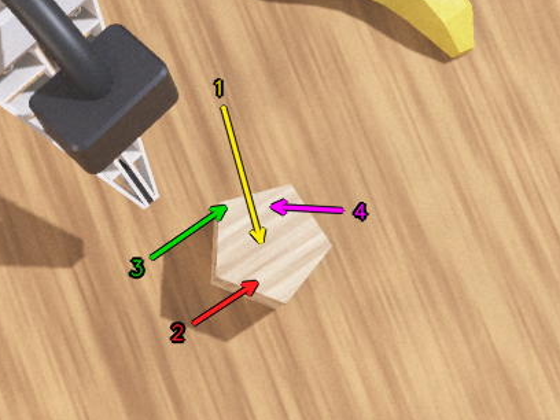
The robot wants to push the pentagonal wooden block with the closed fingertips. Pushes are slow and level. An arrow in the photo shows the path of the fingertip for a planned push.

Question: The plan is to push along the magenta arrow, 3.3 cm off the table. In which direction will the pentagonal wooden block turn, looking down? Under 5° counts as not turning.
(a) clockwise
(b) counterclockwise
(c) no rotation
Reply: b
